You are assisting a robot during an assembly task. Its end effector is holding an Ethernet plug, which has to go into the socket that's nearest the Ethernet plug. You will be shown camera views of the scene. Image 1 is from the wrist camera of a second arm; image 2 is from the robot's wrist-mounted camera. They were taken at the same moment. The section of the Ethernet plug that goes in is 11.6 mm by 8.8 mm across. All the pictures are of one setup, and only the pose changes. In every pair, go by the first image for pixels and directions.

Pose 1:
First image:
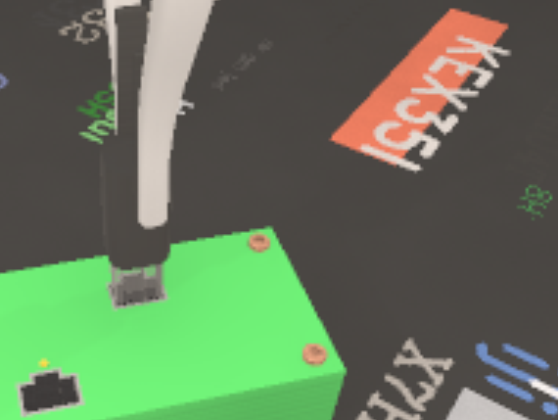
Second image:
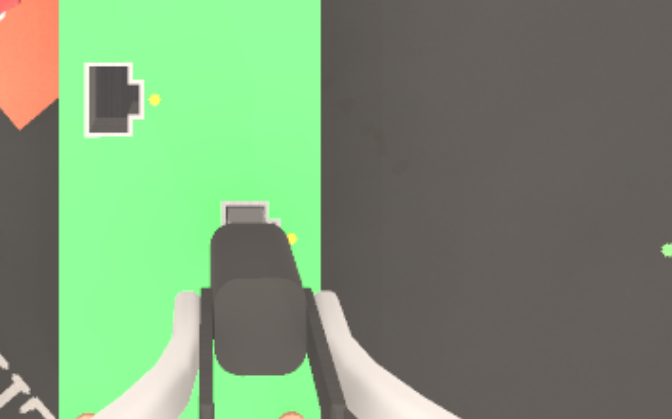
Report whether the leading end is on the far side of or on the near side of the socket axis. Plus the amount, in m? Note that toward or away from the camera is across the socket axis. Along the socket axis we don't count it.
0.000 m
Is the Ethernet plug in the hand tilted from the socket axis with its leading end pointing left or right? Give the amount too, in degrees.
0°
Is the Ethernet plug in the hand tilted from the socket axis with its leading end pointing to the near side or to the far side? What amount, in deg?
0°
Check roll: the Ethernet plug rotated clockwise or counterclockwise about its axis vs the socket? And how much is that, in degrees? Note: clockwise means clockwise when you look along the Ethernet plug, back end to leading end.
0°
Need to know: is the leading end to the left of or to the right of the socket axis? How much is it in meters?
0.000 m
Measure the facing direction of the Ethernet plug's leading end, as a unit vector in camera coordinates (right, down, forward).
[0.01, 0.71, 0.71]
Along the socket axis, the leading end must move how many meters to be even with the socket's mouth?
0.000 m

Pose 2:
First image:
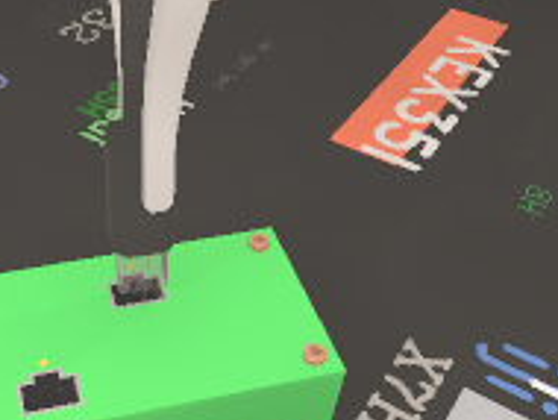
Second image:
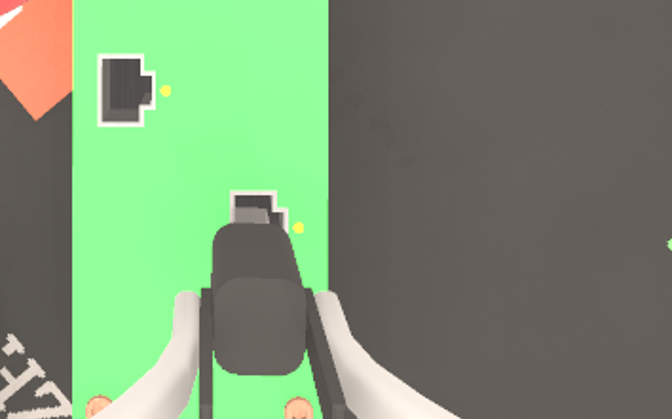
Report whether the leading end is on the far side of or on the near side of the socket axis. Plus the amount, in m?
Near side, 0.001 m
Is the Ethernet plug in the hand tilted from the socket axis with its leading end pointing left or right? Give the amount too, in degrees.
0°
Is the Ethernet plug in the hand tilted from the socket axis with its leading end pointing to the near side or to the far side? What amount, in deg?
Near side, 1°
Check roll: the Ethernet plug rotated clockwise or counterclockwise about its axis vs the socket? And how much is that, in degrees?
Clockwise, 2°
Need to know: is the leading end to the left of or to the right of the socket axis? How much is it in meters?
Right, 0.001 m
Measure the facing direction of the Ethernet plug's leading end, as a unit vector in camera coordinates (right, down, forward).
[0.01, 0.72, 0.70]
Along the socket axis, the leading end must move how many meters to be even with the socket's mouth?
0.005 m

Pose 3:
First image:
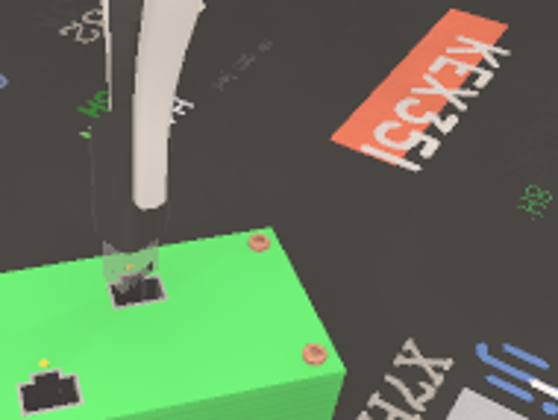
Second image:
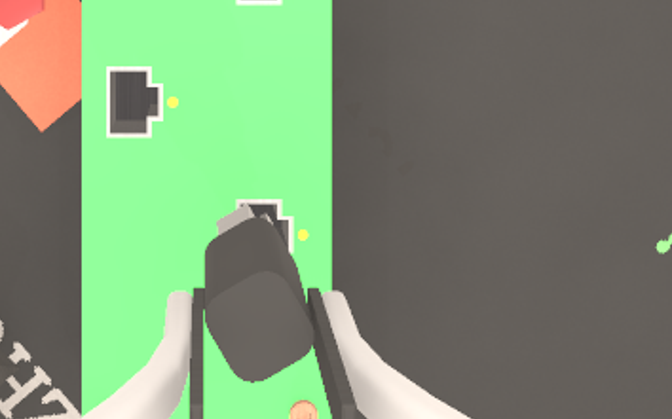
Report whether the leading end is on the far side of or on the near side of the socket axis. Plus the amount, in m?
Near side, 0.003 m
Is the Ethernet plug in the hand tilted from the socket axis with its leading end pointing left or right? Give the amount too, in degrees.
0°
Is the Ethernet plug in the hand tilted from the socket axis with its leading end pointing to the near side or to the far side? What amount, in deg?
Far side, 1°
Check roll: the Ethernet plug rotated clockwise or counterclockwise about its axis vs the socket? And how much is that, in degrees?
Counterclockwise, 30°
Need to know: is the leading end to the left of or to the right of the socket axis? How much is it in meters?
Left, 0.001 m
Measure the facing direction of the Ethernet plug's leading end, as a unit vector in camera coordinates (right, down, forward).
[0.00, 0.70, 0.72]
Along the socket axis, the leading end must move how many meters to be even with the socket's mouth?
0.010 m

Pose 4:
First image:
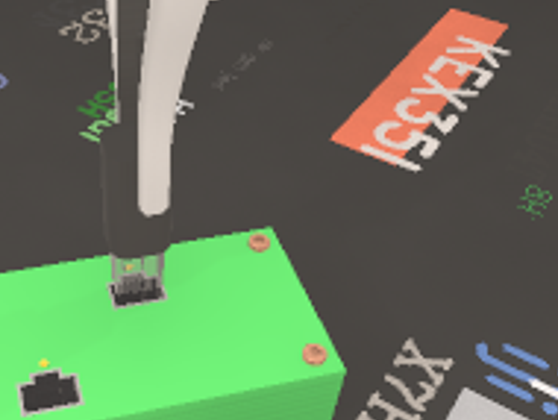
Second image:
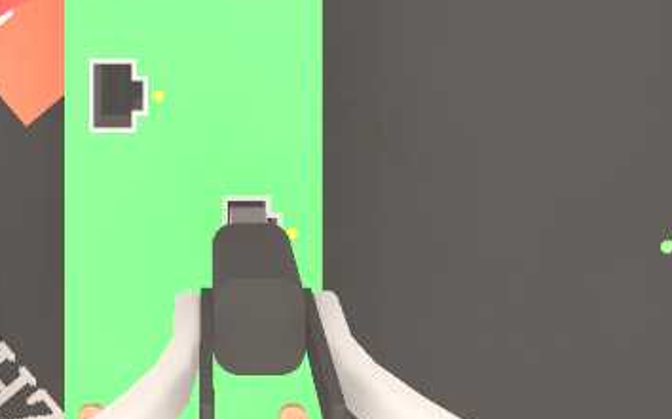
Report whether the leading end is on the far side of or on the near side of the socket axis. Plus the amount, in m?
0.000 m
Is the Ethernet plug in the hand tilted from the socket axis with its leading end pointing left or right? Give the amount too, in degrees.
0°
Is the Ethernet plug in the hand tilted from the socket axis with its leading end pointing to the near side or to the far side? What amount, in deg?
0°
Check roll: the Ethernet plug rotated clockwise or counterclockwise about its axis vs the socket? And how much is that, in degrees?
0°
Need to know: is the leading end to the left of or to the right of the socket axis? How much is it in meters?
0.000 m
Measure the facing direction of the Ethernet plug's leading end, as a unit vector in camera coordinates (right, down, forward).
[0.01, 0.71, 0.71]
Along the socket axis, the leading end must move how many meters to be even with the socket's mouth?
0.004 m

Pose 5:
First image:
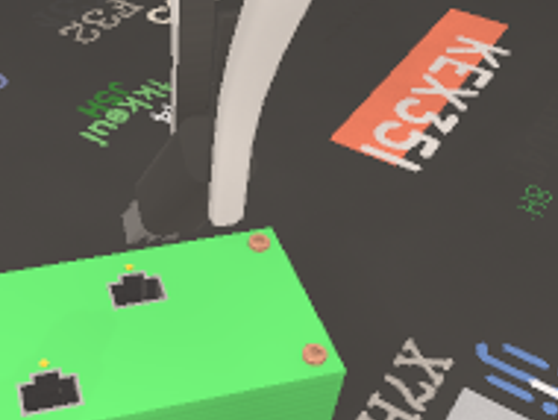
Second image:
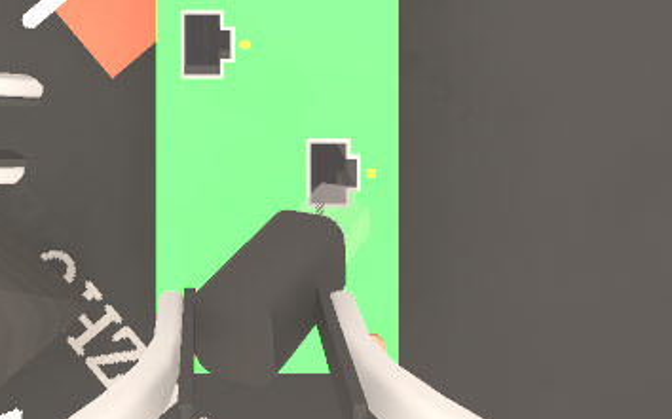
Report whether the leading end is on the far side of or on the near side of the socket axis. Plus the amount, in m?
Far side, 0.001 m
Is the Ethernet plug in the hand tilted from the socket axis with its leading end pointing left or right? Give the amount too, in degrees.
Left, 17°
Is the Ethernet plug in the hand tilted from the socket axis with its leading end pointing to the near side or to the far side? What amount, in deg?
Far side, 26°
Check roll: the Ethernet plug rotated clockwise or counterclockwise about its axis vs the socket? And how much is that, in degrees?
Counterclockwise, 1°
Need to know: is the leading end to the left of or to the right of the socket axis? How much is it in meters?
Right, 0.003 m
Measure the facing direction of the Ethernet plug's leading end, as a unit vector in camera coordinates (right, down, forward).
[-0.28, 0.31, 0.91]
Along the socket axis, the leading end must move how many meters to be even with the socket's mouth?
0.021 m

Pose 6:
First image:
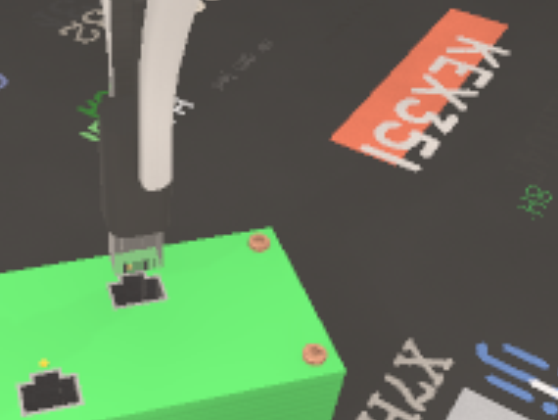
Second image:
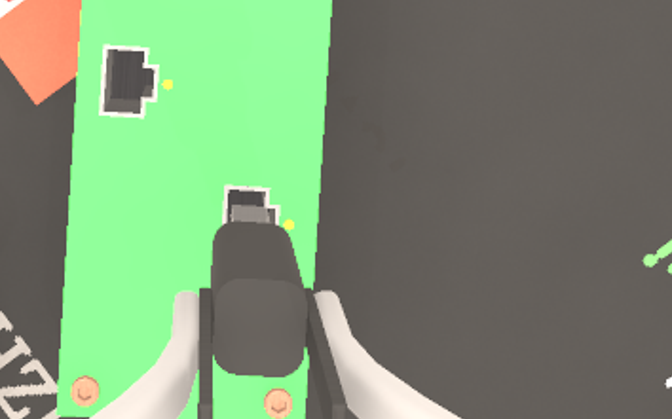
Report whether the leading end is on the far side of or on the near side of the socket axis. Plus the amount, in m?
0.000 m
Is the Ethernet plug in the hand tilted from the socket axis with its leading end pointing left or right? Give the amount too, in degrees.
0°
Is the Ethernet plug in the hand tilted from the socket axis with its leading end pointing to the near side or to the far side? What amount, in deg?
0°
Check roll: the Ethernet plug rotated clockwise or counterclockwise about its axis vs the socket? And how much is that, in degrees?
0°
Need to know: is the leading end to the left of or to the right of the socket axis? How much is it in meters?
0.000 m
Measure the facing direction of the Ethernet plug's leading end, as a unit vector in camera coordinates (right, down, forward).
[0.01, 0.71, 0.70]
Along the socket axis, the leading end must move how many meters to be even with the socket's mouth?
0.010 m
